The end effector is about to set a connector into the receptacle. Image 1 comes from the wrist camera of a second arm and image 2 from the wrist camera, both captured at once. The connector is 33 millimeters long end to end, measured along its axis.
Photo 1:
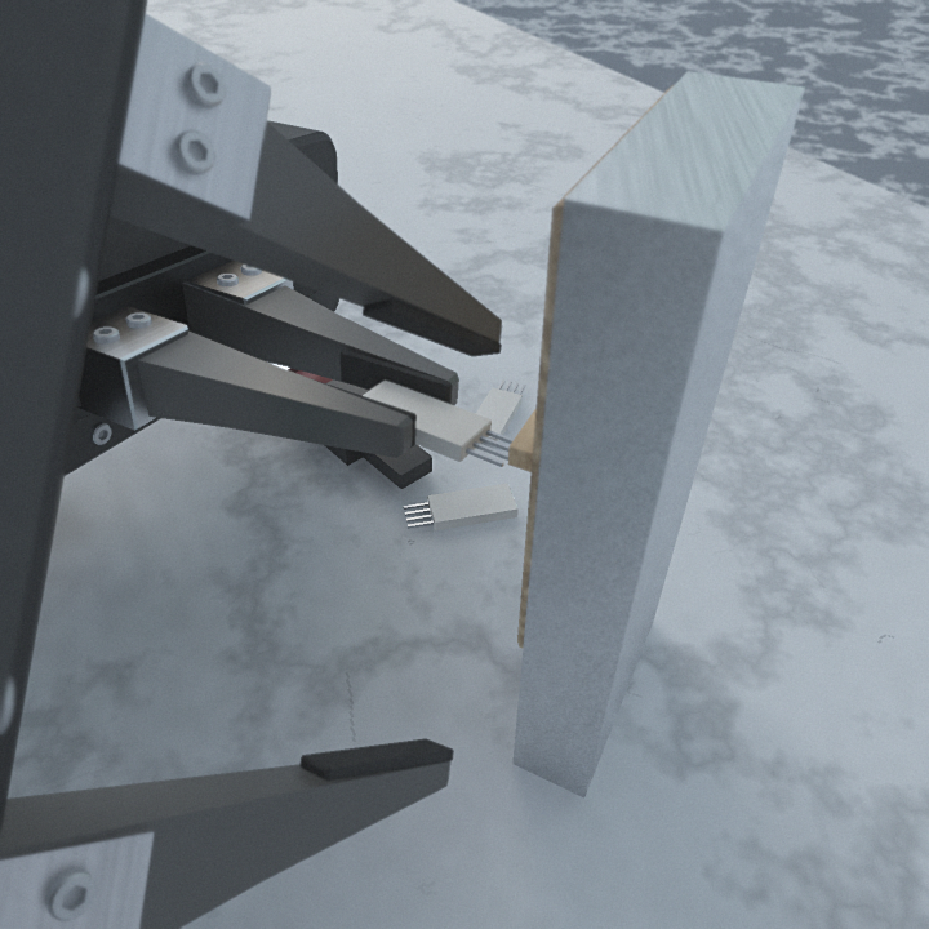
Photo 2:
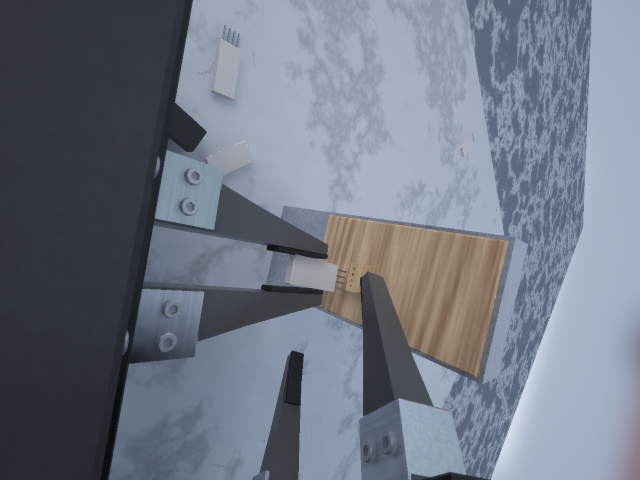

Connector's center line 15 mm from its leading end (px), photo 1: (442, 427)
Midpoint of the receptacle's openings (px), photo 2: (351, 277)
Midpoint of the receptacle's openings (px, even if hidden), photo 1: (522, 436)
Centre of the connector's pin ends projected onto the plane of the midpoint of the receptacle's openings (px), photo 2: (345, 280)
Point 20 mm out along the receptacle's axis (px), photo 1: (425, 405)
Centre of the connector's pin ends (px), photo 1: (512, 454)
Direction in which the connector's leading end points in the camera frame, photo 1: [0.86, 0.35, -0.37]
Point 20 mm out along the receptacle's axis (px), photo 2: (319, 273)
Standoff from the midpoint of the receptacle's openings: 1 mm
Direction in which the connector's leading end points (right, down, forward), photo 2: [0.68, 0.22, 0.70]
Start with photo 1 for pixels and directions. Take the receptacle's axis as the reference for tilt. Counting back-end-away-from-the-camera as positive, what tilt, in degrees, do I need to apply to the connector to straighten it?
-2.7 degrees
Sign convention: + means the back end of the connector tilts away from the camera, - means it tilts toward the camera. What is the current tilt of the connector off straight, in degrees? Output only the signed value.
+2.7
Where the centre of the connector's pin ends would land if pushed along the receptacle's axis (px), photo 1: (516, 456)
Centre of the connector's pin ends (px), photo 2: (344, 280)
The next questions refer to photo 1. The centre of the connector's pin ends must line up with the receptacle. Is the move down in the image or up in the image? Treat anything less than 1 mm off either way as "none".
Up
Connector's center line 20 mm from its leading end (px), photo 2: (313, 273)
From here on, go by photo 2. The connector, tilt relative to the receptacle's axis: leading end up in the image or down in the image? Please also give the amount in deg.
3.8 deg down
